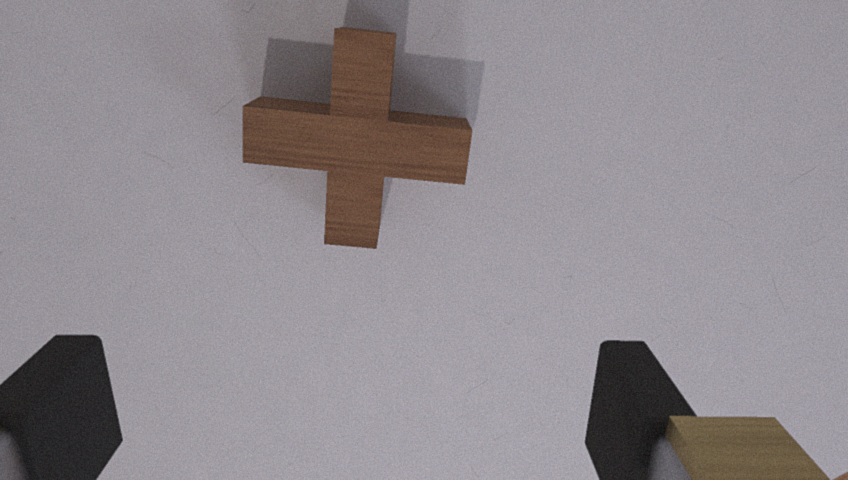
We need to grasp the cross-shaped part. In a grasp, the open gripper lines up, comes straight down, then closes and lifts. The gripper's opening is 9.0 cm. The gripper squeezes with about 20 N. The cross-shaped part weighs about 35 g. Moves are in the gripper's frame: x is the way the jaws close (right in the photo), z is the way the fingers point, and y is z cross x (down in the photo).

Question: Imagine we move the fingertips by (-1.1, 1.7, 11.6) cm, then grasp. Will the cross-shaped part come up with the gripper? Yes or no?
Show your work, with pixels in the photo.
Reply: Open fingertips: (238, 243) and (470, 246)
Their height above the table: 0.8 cm
Way in: clear.
The fingers overlap it by 1.6 cm from their tips.
Width at the pads: 1.8 cm
Once gripped, the pads press on it head-on.
Weight: about 35 g
Center of mass: (359, 139), 3.5 cm horizontally from the middle of where it's gripped
The pads can hold that.
Answer: Yes

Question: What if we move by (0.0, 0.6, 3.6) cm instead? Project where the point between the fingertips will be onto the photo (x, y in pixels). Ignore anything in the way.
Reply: (369, 323)

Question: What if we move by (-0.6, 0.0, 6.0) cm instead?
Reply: (352, 263)

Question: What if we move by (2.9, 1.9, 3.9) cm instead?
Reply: (480, 363)
